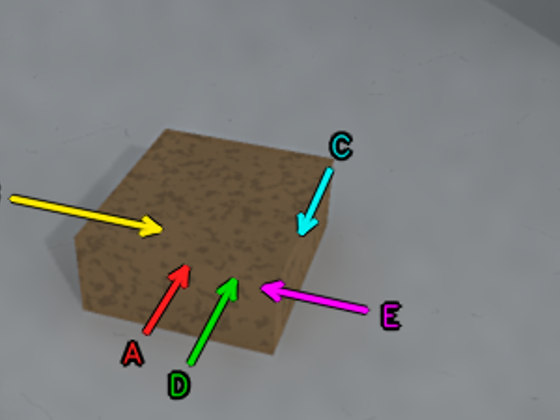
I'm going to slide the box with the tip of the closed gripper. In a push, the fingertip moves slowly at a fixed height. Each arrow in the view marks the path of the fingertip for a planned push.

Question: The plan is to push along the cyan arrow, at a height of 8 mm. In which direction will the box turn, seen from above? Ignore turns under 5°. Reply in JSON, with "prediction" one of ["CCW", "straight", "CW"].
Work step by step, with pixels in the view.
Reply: The push goes from (329, 170) to (301, 232).
In the view, it goes mostly down.
The center of mass is at (214, 230). Projected to the push's height, it's at (214, 248).
The push's line passes right of the center of mass.
Pushing down, right of the center of mass, turns it clockwise.
Answer: {"prediction": "CW"}
